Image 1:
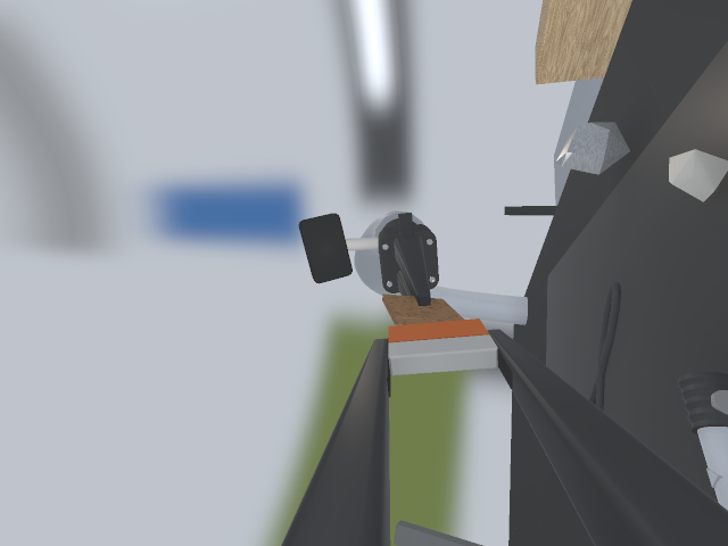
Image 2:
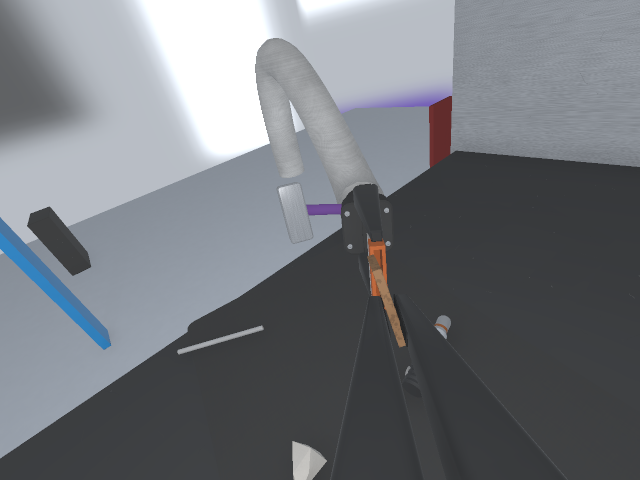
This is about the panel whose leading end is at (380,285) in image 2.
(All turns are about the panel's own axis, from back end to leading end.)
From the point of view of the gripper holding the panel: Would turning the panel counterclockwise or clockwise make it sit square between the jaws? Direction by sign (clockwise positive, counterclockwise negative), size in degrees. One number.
15
